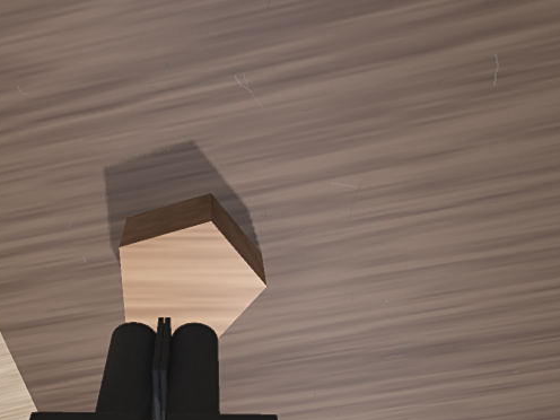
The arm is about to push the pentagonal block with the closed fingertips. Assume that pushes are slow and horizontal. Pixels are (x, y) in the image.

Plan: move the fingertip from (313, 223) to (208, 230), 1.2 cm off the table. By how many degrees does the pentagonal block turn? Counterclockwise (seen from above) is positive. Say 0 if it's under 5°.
26
